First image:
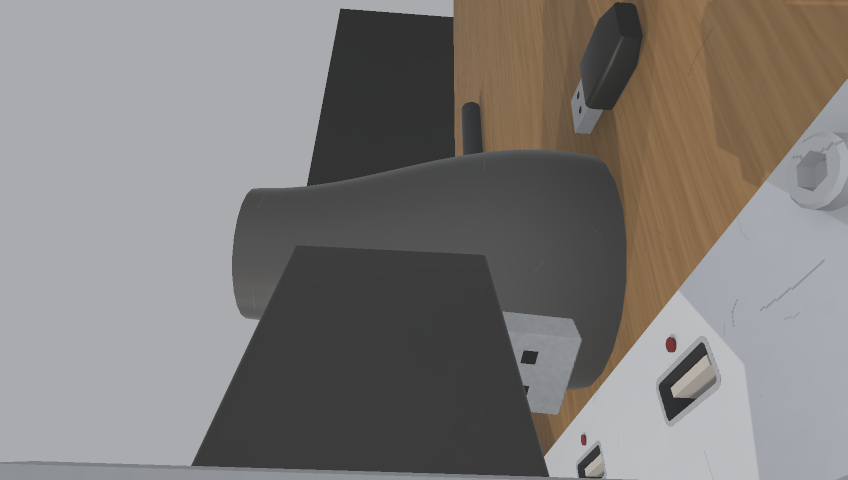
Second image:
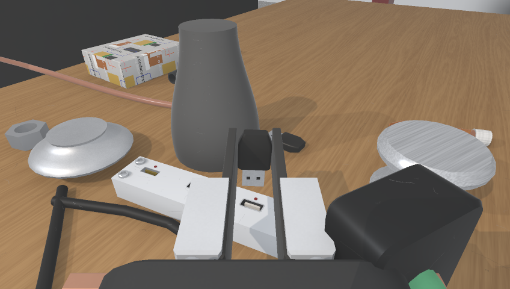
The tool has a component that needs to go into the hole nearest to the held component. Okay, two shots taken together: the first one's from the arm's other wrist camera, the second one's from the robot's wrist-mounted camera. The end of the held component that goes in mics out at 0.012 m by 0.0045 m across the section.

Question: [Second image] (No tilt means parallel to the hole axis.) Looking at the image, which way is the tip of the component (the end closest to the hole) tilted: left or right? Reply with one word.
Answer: left
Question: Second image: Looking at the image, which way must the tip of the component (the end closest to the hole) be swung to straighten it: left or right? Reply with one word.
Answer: right
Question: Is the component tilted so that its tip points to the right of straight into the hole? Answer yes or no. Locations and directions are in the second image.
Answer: no
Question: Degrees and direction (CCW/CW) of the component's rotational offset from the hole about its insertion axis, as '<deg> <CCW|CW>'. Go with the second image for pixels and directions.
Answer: 25 CCW
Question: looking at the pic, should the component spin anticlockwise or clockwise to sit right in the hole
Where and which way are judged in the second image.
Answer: clockwise
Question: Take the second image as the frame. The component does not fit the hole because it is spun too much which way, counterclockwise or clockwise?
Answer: counterclockwise
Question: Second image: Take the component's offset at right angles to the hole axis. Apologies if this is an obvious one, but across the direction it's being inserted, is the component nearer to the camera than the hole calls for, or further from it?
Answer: further
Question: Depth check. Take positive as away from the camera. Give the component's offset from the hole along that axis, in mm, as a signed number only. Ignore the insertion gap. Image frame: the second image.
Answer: +1
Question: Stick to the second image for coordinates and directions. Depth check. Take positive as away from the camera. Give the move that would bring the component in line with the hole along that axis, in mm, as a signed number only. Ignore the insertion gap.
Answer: -1
